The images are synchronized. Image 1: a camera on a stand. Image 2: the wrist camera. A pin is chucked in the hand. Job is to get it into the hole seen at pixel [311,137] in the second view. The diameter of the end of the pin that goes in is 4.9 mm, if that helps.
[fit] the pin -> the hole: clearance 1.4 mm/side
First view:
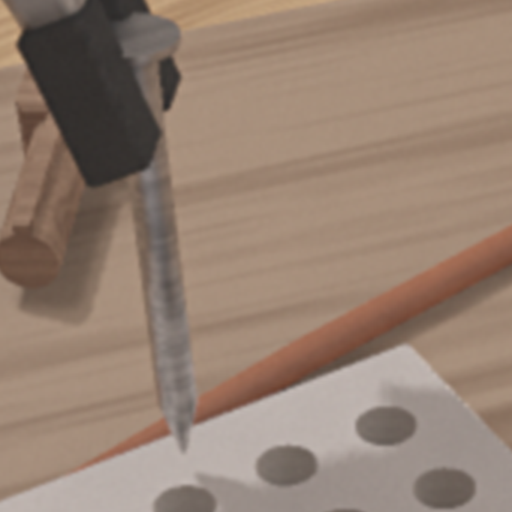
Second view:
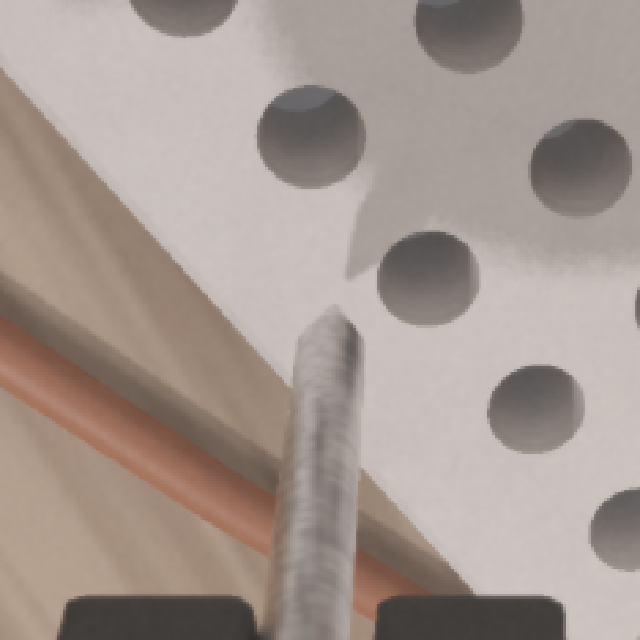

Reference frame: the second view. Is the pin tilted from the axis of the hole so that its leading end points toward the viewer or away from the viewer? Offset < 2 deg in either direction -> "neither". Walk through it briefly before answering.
Leading end at (334, 308)
30 mm back along its center line: (316, 514)
If it were straight, that would be at (373, 501)
The difference has a component of 2.4 px away from the viewer
At about 14.58 px/mm, that's 2.4 / 14.58 = 0.2 mm
Its rear end leans asin(0.2 / 30) = 0° that way
So: neither
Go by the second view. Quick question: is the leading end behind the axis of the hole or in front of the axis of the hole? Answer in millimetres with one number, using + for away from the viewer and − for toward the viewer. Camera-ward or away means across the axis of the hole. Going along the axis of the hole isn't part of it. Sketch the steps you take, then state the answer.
The second view: leading end at (334, 308), hole at (311, 137)
The first view: leading end at (184, 451), hole at (286, 465)
Let g be the gap along the axis, d the offset away from the second view's camera, and s the offset to the right in the second view
s ≈ -0.8 mm
In the second view it looks 12.4 mm out along the axis: 0.32 g + 0.95 d + 0.01 s = 12.4
In the first view it looks 2.6 mm out along the axis: 0.77 g + 0.02 d - 0.64 s = 2.6
Solving: g = 2.4 mm, d = 12.3 mm
So: +12.3
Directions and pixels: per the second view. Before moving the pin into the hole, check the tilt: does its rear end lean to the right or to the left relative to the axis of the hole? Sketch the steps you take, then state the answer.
Leading end at (334, 308)
30 mm back along its center line: (316, 514)
If it were straight, that would be at (373, 501)
The difference has a component of 58.7 px to the left
At about 16.81 px/mm, that's 58.7 / 16.81 = 3.5 mm
Its rear end leans asin(3.5 / 30) = 7° that way, so its leading end points to the right
So: left
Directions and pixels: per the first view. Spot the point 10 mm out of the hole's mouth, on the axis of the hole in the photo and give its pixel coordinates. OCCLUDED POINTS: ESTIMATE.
(280, 400)
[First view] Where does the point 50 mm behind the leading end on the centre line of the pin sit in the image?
(135, 64)
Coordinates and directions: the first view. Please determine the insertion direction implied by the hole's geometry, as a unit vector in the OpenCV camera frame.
[-0.01, 0.66, 0.75]
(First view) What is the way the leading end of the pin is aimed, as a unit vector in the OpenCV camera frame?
[0.01, 0.74, 0.67]
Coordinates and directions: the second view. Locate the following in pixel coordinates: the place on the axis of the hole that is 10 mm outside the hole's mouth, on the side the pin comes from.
(321, 184)
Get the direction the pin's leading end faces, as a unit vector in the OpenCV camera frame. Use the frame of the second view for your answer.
[-0.10, -0.46, 0.88]
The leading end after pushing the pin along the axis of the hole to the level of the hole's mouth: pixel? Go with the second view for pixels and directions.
(332, 295)
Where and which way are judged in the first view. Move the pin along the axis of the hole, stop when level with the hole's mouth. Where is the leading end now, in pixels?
(186, 467)
